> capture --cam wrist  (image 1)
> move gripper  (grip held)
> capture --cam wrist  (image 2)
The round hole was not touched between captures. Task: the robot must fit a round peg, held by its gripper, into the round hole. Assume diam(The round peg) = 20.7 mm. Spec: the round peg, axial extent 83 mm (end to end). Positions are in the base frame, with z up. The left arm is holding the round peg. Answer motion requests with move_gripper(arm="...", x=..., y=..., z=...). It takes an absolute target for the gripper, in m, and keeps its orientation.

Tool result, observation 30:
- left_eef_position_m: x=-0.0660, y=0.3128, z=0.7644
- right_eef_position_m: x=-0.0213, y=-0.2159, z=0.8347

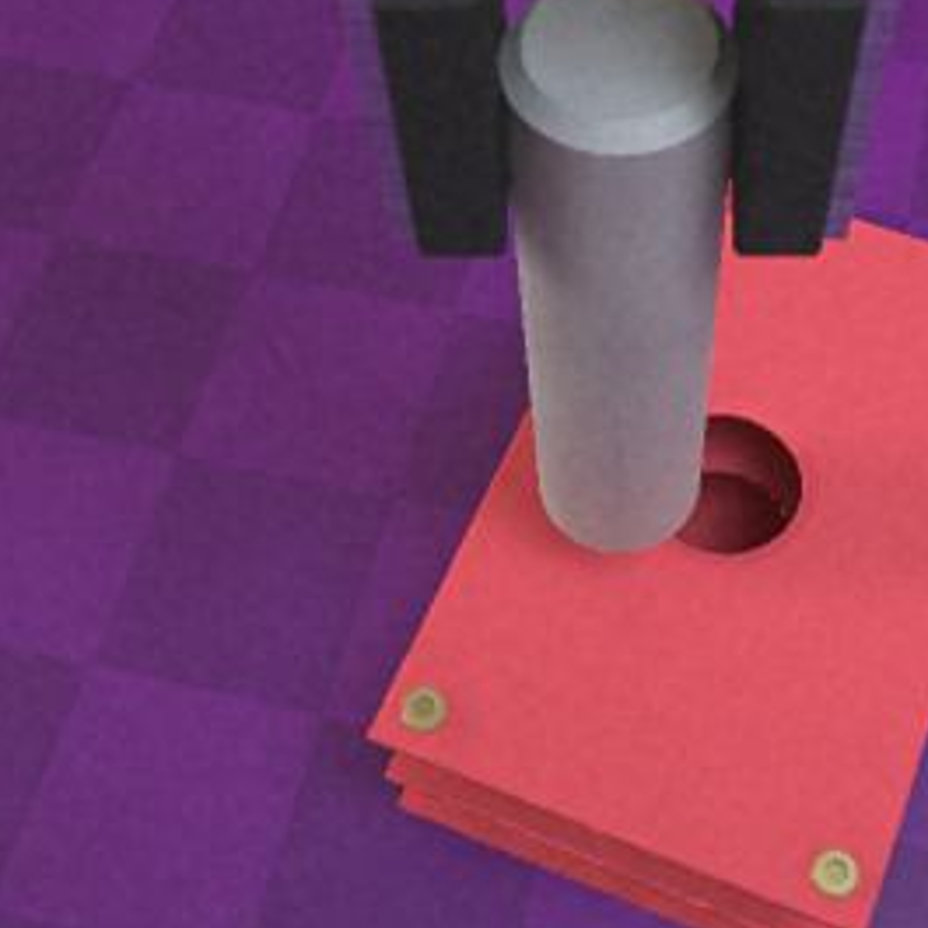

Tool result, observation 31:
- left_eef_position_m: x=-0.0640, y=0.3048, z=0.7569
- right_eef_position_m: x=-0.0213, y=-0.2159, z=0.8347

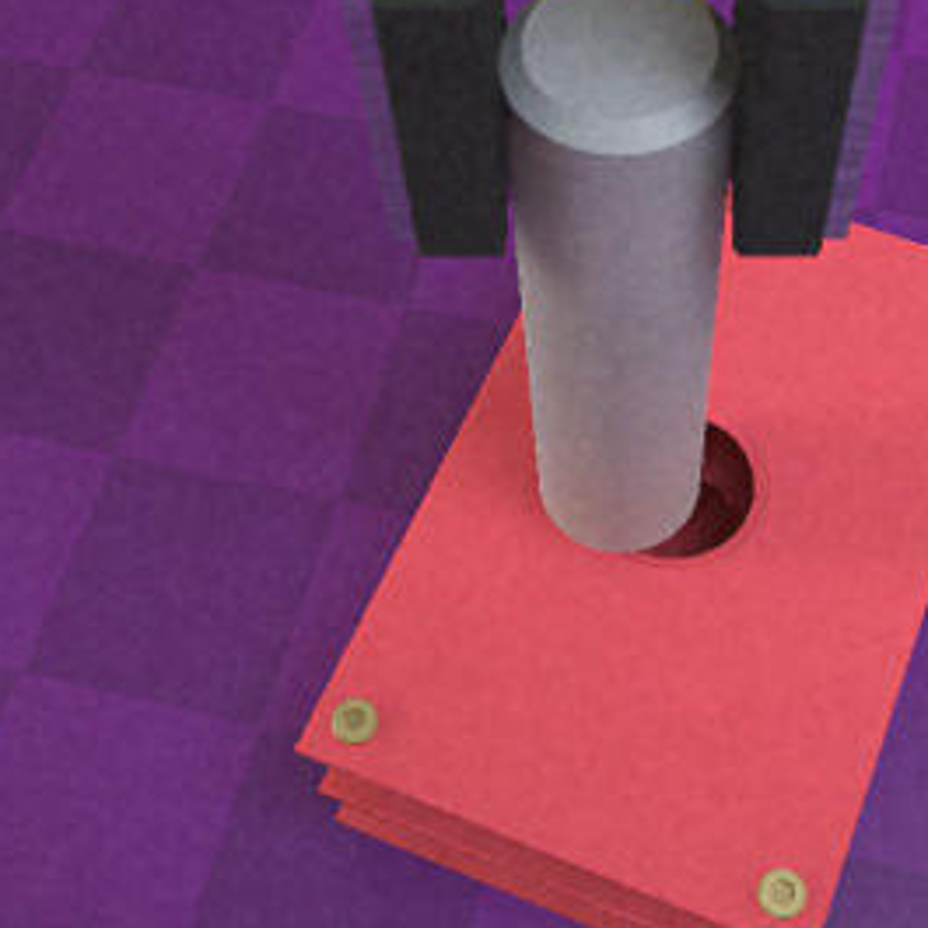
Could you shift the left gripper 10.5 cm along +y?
move_gripper(arm="left", x=-0.0640, y=0.4098, z=0.7569)
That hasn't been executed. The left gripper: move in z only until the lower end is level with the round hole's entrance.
move_gripper(arm="left", x=-0.0640, y=0.3048, z=0.7568)
